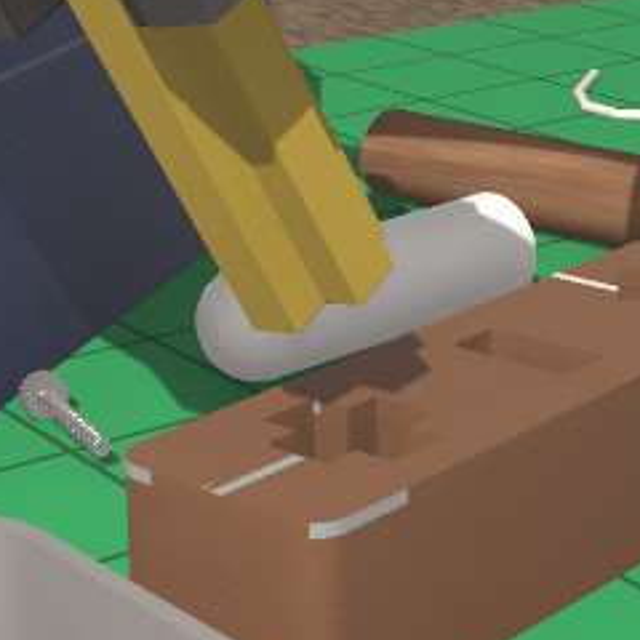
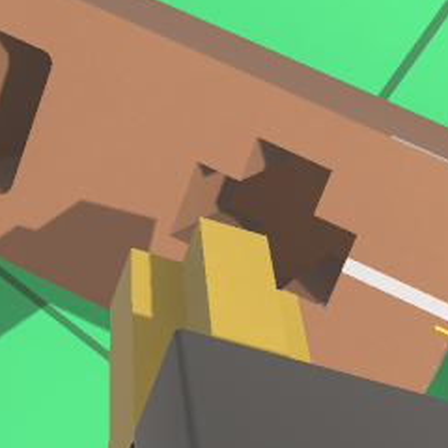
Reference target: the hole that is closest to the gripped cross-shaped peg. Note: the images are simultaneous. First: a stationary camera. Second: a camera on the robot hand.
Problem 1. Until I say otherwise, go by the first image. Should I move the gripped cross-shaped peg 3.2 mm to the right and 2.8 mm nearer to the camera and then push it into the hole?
No. Swing the gripped cross-shaped peg's rear end 24 deg to the right and 13 deg further from the camera, pivoting on its tip. Then make that move, and slide it straight in.

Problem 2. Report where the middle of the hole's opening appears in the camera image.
(351, 428)

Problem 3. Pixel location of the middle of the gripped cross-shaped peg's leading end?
(322, 285)

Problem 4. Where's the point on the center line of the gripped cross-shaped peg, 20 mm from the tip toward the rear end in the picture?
(245, 143)

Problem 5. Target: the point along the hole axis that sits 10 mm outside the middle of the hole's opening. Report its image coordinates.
(350, 347)

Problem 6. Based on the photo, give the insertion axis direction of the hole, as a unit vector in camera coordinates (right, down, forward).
[0.03, 0.94, 0.34]

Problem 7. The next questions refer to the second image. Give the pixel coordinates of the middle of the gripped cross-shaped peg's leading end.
(203, 298)

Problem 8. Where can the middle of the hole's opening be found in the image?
(261, 235)

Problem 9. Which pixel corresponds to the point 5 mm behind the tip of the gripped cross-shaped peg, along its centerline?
(206, 323)

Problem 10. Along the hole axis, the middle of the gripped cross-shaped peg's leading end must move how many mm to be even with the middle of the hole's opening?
16.6 mm

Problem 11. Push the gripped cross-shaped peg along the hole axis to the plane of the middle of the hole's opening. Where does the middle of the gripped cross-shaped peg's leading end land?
(247, 268)

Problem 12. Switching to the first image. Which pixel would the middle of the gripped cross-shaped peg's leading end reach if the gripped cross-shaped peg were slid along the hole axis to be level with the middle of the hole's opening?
(324, 420)

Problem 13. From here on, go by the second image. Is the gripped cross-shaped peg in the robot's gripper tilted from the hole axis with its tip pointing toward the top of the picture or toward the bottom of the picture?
up
